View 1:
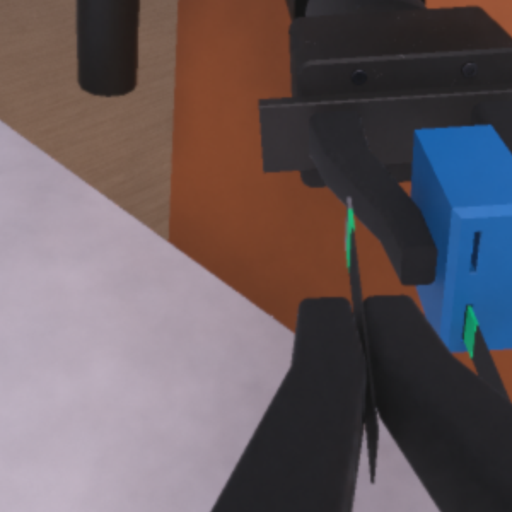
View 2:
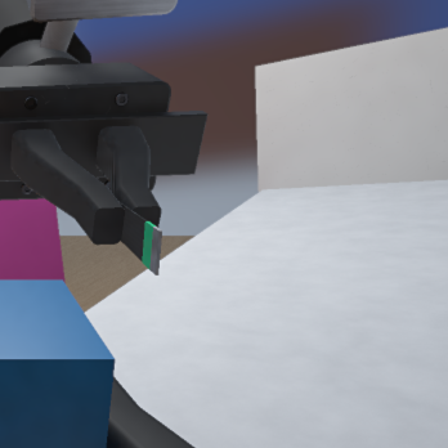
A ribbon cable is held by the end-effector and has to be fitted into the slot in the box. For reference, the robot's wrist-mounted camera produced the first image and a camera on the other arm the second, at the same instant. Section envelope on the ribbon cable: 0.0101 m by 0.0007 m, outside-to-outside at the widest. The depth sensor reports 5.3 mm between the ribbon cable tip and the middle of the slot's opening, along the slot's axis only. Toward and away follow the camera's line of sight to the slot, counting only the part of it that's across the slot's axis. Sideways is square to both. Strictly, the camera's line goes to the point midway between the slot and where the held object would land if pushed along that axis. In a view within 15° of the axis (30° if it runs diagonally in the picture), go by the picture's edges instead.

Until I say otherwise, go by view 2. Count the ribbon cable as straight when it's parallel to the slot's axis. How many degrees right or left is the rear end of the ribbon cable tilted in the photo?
4° right.

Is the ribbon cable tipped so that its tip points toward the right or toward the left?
Its tip points toward the left.

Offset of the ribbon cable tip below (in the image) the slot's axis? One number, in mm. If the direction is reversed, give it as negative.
-14.4

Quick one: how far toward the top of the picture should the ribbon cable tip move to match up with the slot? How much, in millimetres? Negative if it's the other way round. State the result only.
-14.4

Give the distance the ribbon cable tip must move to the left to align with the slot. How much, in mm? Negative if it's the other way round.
27.7

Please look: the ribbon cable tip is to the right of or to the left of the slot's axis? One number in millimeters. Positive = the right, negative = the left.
27.7
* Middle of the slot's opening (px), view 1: [475, 253]
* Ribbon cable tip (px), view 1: [347, 219]
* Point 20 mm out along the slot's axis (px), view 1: [507, 319]
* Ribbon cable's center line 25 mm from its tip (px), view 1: [357, 307]
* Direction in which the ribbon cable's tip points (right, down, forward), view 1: [0.03, -0.51, 0.86]
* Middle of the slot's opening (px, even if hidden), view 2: [32, 324]
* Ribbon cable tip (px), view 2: [158, 253]
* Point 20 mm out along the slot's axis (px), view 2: [20, 292]
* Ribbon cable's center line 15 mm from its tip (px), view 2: [139, 237]
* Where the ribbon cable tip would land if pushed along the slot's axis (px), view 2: [168, 260]
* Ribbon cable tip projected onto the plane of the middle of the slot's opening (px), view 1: [344, 204]
